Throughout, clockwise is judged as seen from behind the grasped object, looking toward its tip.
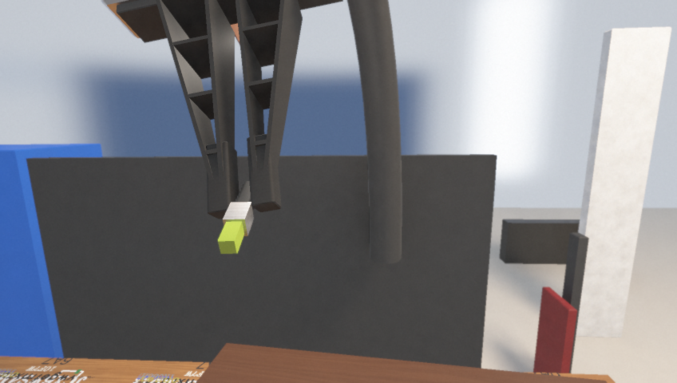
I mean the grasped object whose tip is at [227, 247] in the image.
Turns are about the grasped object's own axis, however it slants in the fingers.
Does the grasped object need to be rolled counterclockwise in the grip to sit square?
No
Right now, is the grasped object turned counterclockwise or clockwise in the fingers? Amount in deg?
Counterclockwise, 10 degrees
